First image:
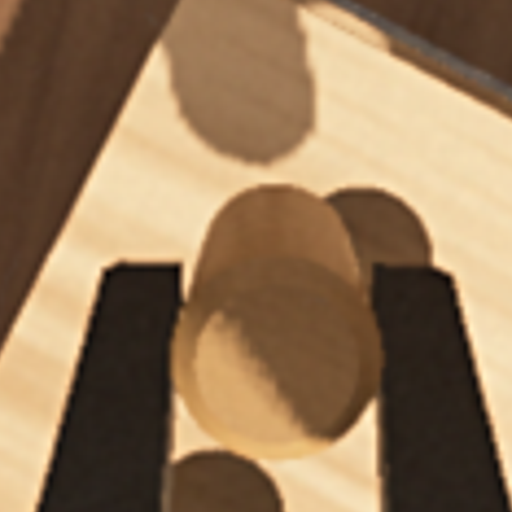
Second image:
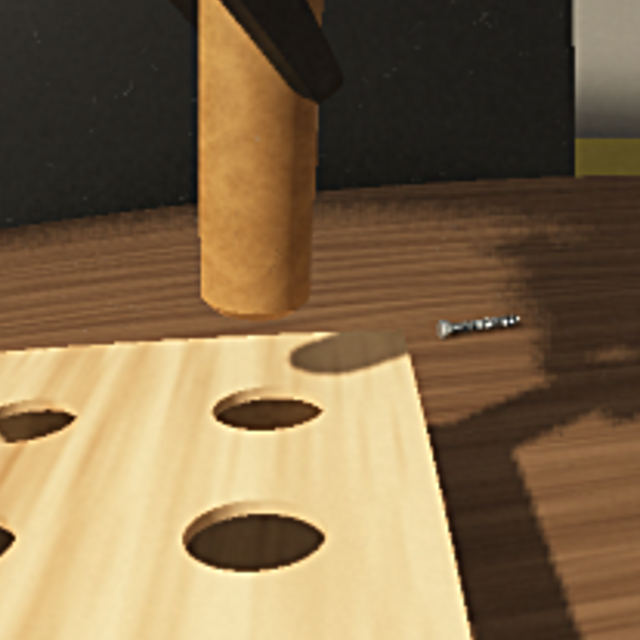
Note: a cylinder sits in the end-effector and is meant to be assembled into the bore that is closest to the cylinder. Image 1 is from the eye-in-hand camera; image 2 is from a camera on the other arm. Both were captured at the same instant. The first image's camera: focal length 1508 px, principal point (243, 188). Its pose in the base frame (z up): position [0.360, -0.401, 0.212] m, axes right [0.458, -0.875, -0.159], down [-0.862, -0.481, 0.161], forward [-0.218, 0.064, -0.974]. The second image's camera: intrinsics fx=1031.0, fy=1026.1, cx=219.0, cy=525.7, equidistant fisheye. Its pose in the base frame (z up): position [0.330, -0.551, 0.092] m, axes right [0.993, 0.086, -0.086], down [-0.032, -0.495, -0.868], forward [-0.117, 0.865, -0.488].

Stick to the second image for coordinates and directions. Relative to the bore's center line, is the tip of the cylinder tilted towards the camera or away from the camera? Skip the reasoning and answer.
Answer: Away
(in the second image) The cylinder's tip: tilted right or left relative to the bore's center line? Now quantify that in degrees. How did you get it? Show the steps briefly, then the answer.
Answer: Tip at (254, 304)
30 mm back along its center line: (259, 117)
If it were straight, that would be at (239, 114)
The difference has a component of 19.2 px right
At about 6.89 px/mm, that's 19.2 / 6.89 = 2.8 mm
Its back end leans asin(2.8 / 30) = 5° that way, so its tip points left
Final answer: Left, 5 deg
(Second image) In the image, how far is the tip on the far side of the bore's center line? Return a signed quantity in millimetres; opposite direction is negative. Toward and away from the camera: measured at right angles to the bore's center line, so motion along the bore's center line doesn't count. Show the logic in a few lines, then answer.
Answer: The second image: tip at (254, 304), bore at (268, 407)
The first image: tip at (276, 254), bore at (361, 255)
Let g be the gap along the axis, d the offset away from the second image's camera, and s the offset to the right in the second image
s ≈ -0.9 mm
In the second image it looks 16.3 mm out along the axis: 0.92 g + 0.39 d = 16.3
In the first image it looks -9.1 mm across the axis (right is positive): -1.0 d + 0.05 s = -9.1
Solving: g = 13.9 mm, d = 9.1 mm
Final answer: 9.1
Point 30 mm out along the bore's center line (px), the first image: (337, 314)
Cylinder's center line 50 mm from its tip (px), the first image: (276, 356)
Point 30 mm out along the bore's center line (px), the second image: (254, 215)
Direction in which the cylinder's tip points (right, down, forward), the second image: [-0.01, 0.81, 0.59]
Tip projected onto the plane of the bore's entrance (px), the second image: (261, 386)
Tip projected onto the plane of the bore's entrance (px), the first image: (291, 231)
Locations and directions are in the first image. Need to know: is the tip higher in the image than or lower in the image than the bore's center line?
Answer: Higher
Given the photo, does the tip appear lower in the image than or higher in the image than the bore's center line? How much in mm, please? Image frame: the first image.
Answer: Higher, 2.7 mm
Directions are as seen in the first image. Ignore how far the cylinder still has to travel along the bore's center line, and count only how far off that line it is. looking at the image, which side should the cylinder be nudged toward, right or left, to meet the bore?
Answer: right
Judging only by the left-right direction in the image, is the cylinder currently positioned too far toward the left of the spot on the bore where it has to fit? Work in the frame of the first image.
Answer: Yes
